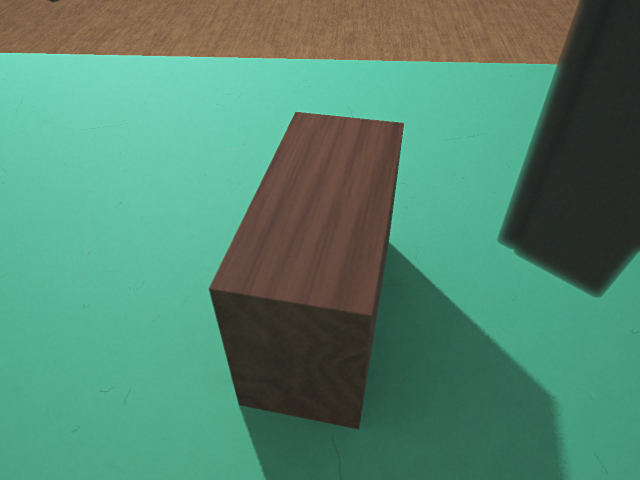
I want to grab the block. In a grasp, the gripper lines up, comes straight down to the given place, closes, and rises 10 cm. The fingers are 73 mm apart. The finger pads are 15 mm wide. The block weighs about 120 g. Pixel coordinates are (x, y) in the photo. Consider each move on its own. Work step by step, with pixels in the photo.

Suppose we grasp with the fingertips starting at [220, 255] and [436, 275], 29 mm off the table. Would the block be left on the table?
Way in: clear.
The fingers overlap it by 30 mm from their tips.
Width at the pads: 40 mm
Once gripped, the pads press on it head-on.
Weight: about 120 g
Center of mass: [324, 258], 3 mm horizontally from the middle of where it's gripped
The pads can hold that.
Answer: No

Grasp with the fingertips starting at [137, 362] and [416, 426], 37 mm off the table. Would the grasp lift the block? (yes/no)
Way in: clear.
Between the pads: nothing. They close 4 mm to the side of it.
Answer: no

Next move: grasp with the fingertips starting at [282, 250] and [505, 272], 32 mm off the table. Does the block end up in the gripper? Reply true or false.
Way in: a finger hits the block at [268, 205].
Answer: false

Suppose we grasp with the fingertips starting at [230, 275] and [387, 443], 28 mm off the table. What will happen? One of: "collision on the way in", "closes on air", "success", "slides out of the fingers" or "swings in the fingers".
Way in: clear.
The fingers overlap it by 31 mm from their tips.
They meet a corner or a slope.
That's too steep for friction to hold.
Answer: slides out of the fingers

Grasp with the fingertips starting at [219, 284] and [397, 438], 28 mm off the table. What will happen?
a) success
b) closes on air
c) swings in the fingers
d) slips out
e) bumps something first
Way in: clear.
The fingers overlap it by 31 mm from their tips.
They meet a corner or a slope.
That's too steep for friction to hold.
Answer: d
